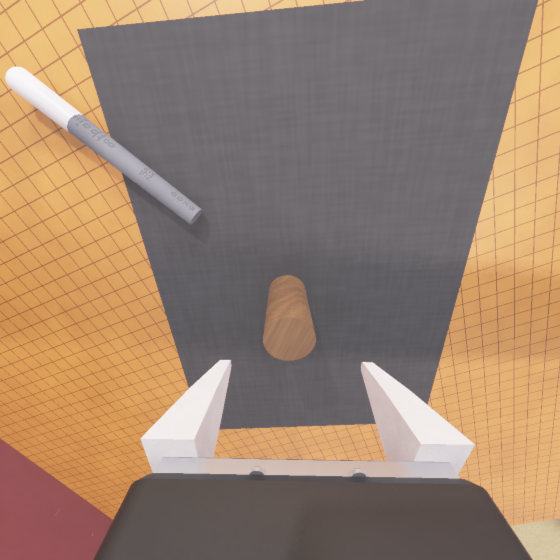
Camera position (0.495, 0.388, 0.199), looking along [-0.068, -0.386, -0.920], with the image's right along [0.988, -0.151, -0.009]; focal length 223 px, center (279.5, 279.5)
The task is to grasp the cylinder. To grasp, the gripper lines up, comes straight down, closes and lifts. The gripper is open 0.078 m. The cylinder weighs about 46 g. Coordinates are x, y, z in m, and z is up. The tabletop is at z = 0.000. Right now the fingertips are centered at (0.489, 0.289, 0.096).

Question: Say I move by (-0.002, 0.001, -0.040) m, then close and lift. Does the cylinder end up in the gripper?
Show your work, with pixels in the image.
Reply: Open fingertips: (238, 323) and (340, 325)
Their height above the table: 0.056 m
Way in: clear.
The fingers overlap it by 0.018 m from their tips.
Width at the pads: 0.035 m
Once gripped, the pads press on it head-on.
Weight: about 46 g
Center of mass: (288, 311), 0.001 m horizontally from the middle of where it's gripped
The pads can hold that.
Answer: Yes.
